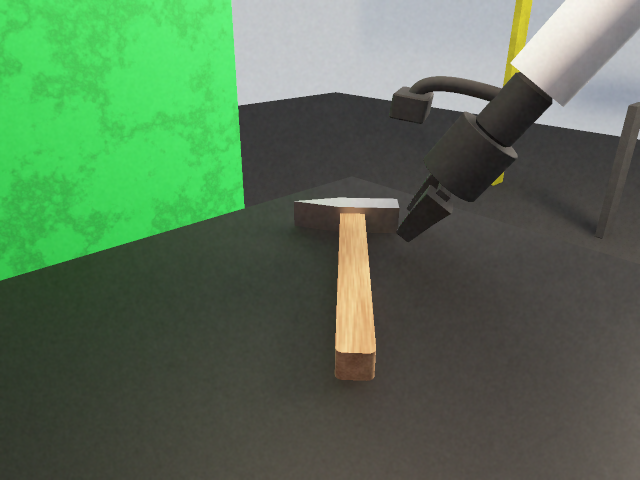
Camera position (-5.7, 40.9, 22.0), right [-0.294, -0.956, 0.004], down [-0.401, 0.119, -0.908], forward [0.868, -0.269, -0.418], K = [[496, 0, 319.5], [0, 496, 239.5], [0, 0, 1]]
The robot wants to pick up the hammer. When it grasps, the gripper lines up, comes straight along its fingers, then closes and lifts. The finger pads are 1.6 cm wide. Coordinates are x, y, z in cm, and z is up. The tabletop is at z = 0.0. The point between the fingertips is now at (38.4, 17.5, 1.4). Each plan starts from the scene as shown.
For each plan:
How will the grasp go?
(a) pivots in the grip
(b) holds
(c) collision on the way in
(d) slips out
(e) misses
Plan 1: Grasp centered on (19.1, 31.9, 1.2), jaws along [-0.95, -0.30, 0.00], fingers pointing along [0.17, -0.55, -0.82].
d
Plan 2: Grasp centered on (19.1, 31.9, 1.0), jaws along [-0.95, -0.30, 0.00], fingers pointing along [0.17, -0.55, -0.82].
d
